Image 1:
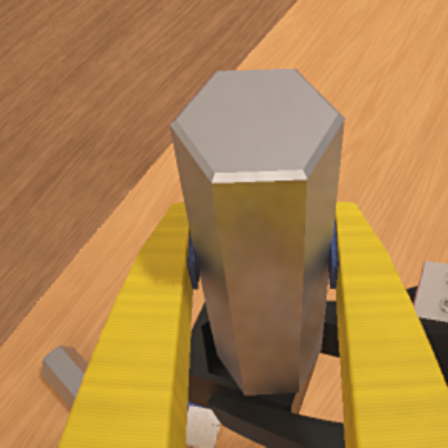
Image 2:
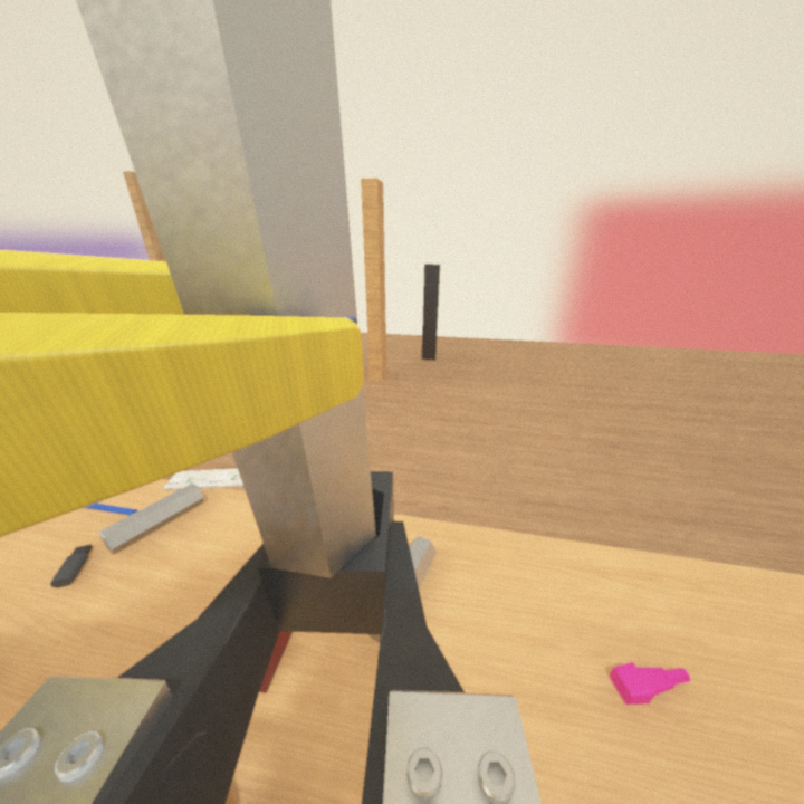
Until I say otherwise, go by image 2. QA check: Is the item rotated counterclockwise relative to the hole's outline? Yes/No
Yes

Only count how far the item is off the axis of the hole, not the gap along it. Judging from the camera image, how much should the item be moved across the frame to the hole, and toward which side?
3.7 mm toward the right

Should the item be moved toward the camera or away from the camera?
away from the camera

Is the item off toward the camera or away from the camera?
toward the camera

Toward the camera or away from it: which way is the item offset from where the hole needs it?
Toward
